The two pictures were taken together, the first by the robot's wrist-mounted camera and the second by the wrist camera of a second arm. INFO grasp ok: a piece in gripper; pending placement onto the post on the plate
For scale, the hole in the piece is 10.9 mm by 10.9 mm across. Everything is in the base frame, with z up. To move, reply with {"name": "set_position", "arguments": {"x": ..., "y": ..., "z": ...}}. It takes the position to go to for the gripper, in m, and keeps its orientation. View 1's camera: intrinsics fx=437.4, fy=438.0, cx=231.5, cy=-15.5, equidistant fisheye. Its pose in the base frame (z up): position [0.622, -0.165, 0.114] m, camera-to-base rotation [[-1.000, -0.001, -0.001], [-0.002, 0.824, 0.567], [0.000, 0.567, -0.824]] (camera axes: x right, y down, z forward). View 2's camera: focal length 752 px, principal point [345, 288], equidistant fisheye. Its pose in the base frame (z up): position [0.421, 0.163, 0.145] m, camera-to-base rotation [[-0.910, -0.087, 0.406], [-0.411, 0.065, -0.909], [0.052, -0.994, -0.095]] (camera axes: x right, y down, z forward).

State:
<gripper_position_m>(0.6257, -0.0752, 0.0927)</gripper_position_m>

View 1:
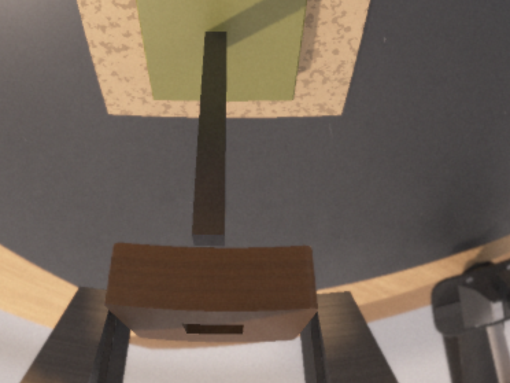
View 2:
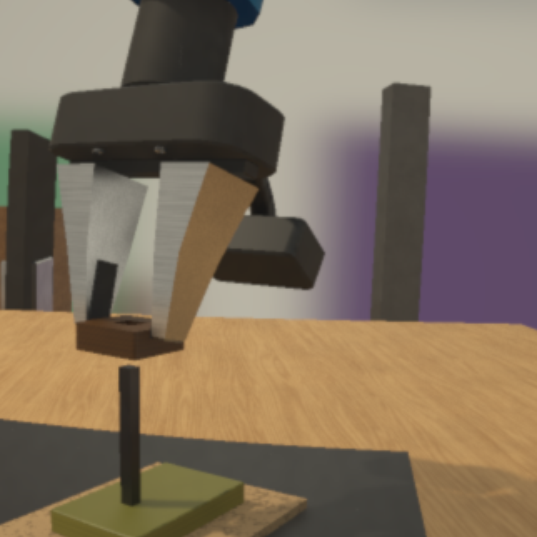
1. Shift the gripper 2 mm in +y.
{"name": "set_position", "arguments": {"x": 0.6257, "y": -0.0732, "z": 0.0927}}
